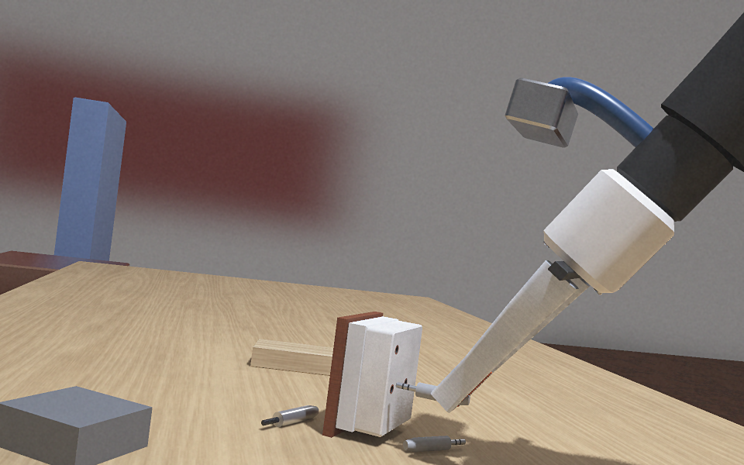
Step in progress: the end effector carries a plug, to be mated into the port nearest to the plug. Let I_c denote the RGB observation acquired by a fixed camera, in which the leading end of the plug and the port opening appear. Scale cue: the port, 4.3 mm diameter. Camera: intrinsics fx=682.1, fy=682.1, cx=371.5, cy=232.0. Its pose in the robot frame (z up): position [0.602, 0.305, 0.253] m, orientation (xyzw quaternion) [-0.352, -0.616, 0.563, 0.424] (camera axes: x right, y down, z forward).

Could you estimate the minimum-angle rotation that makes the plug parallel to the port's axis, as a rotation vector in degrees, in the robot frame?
[0, 0, -1]
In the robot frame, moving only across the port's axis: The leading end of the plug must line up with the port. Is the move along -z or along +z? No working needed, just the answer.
-z
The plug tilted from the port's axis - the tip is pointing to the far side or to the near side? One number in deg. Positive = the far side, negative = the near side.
-1
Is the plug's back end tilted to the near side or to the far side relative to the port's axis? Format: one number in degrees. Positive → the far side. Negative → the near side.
1
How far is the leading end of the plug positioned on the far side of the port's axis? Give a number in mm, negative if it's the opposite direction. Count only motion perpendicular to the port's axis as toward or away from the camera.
-6
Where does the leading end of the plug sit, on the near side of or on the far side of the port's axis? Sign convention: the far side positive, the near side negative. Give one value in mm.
-6
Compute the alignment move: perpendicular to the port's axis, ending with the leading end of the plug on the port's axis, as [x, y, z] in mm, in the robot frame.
[-4.7, 0.0, -4.4]
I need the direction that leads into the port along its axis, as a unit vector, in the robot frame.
[0.00, -1.00, 0.00]
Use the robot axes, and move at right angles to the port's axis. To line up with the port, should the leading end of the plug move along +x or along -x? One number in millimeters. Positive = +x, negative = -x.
-5
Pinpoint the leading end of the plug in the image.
(396, 384)
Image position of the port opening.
(391, 389)
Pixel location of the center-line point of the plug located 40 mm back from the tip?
(459, 398)
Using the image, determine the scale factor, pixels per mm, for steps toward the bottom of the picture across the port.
1.6
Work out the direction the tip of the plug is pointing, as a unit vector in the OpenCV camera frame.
[-0.92, -0.12, 0.38]
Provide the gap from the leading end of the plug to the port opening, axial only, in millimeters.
4 mm
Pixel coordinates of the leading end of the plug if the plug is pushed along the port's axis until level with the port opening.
(389, 383)
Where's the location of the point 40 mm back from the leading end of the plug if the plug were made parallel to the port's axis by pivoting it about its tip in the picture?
(458, 398)
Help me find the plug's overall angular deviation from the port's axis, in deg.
1°
